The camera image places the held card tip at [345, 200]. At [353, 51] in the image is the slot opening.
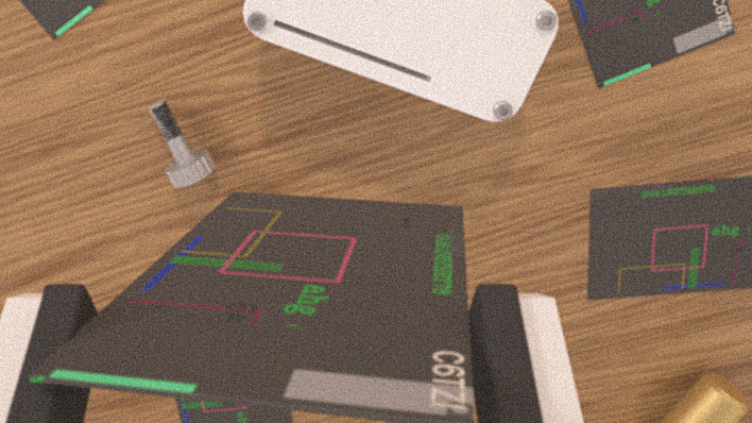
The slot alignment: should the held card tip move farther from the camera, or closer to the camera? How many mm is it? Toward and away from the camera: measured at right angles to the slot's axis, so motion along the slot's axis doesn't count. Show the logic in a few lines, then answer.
Leading end at [345, 200], slot at [353, 51]
Gap along the axis ≈ 80.5 mm
Pushed straight in, it lands at [345, 95]
Its miss has a component of 44.0 px farther from the camera
Scale that way ≈ 2.9 px/mm
Offset = 44.0 / 2.9 = 15.2 mm
Answer: Closer, 15.2 mm
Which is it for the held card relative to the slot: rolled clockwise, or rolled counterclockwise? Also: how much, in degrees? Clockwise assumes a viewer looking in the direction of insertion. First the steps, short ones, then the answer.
Across its leading end, its midline runs from [238, 193] to [456, 207]
Matched to the slot, that would run from [245, 158] to [447, 243]
So it's rolled about 20° counterclockwise
Answer: Counterclockwise, 20°
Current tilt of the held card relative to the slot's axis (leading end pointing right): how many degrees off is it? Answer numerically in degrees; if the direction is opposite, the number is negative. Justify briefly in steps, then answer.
Leading end at [345, 200]
50 mm back along its center line: [301, 283]
If it were straight, that would be at [344, 330]
The difference has a component of 41.8 px left
At about 5.99 px/mm, that's 41.8 / 5.99 = 7.0 mm
Its back end leans asin(7.0 / 50) = 8° that way, so its leading end points right
Answer: 8
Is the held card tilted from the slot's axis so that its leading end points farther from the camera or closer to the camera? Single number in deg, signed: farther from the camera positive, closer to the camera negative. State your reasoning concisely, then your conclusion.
Leading end at [345, 200]
50 mm back along its center line: [301, 283]
If it were straight, that would be at [344, 330]
The difference has a component of 43.3 px closer to the camera
At about 5.1 px/mm, that's 43.3 / 5.1 = 8.5 mm
Its back end leans asin(8.5 / 50) = 10° that way, so its leading end points farther from the camera
Answer: 10
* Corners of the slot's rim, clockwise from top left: [275, 19], [431, 76], [429, 82], [273, 25]
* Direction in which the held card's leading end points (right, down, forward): [0.17, -0.19, 0.97]
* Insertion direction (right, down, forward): [0.03, -0.35, 0.93]
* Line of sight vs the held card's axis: 18°
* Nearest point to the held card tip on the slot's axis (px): [357, 139]
